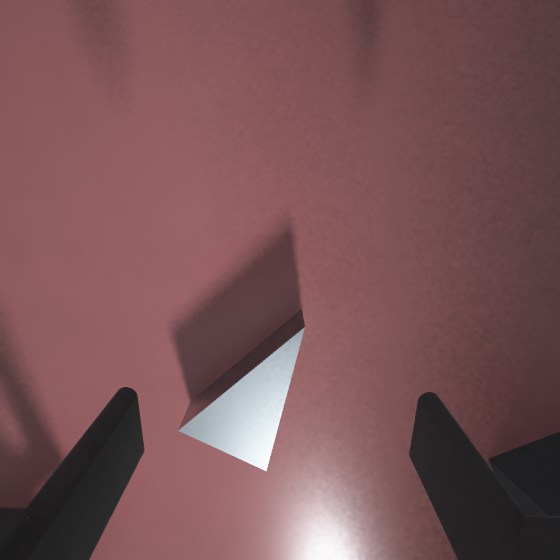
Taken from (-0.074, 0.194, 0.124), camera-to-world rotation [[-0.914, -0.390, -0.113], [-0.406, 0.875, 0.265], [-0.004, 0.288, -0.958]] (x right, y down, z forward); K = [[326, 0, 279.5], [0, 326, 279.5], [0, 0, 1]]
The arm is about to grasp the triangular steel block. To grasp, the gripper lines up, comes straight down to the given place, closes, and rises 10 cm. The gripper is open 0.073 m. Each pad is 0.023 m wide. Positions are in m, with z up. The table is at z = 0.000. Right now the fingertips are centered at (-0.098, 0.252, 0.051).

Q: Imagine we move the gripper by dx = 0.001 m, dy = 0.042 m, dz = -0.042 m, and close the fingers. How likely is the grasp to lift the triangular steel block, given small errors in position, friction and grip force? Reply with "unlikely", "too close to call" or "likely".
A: likely

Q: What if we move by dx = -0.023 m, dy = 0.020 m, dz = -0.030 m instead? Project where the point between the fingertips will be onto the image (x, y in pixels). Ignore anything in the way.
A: (312, 427)

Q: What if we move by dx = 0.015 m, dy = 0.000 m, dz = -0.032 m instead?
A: (241, 346)
